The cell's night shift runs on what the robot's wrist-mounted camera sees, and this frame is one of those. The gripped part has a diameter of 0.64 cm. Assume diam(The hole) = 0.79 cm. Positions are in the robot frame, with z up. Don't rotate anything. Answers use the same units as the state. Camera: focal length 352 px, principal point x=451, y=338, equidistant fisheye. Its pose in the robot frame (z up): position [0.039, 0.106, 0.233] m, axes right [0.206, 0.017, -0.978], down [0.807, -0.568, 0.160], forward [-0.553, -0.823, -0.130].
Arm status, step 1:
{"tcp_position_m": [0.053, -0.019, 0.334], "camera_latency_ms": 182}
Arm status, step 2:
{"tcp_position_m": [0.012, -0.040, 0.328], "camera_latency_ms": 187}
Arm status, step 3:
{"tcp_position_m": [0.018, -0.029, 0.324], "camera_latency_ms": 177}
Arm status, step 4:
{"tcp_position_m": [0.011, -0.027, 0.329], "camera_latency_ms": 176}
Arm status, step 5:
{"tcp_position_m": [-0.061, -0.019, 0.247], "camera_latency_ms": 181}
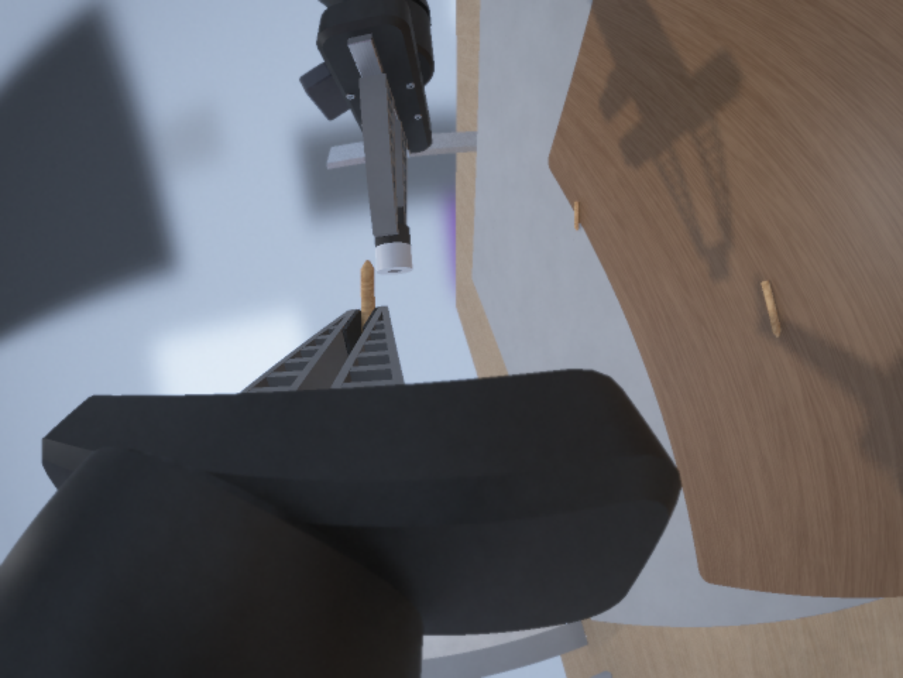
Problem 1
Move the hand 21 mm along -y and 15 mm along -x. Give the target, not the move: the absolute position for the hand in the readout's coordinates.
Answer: [-0.076, -0.040, 0.247]

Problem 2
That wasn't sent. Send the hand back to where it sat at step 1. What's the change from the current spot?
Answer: [0.114, 0.000, 0.087]
